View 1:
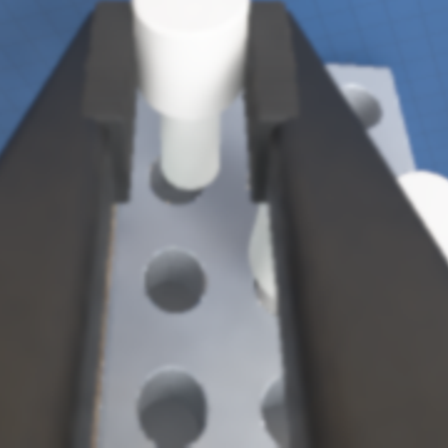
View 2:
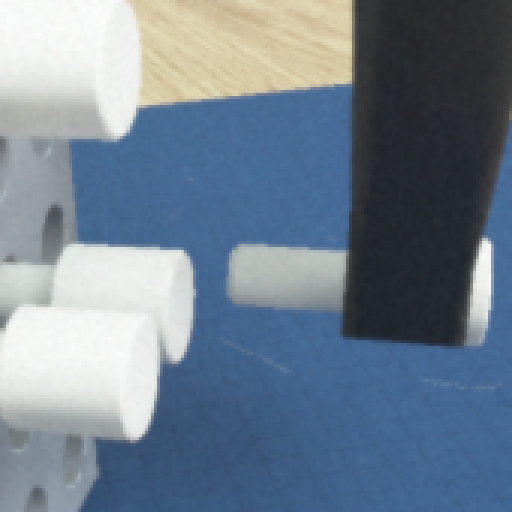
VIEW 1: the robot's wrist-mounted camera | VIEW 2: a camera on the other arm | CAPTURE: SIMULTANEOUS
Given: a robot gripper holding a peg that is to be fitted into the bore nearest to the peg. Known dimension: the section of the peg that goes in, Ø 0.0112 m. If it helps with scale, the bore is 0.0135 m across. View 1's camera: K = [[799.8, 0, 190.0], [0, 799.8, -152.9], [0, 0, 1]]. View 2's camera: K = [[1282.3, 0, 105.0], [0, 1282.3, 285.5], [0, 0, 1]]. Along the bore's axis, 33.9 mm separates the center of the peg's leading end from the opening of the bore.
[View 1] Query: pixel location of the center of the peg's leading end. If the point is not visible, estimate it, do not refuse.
[190, 167]
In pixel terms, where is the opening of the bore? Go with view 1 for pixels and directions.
[175, 279]
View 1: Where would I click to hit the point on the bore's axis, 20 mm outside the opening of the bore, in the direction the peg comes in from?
[183, 229]
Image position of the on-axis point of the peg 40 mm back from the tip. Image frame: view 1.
[190, 17]
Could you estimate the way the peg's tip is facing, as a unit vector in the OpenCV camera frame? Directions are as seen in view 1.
[0.00, 0.85, 0.53]
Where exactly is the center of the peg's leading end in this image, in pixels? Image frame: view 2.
[230, 274]
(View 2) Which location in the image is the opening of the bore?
[54, 240]
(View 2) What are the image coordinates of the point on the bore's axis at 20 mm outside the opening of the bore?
[156, 246]
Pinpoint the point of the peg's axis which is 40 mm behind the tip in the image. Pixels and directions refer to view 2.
[453, 290]
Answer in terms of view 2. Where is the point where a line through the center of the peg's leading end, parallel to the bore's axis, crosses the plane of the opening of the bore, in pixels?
[57, 262]
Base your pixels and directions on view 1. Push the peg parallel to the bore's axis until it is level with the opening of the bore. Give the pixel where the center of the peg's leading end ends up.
[175, 257]
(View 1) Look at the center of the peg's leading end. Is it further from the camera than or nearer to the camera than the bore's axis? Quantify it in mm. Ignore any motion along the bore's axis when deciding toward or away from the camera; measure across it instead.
Further, 4.7 mm
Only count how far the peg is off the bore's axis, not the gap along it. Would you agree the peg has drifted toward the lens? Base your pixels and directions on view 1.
No
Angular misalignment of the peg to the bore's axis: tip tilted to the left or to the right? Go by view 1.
Right
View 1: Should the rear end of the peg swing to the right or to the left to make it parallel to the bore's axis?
Right
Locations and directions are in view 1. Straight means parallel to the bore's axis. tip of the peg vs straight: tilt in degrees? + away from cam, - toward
-3°
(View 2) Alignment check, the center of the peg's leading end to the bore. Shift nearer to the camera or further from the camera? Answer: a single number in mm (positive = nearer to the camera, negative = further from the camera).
2.1
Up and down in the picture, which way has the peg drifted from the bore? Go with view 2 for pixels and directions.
Down
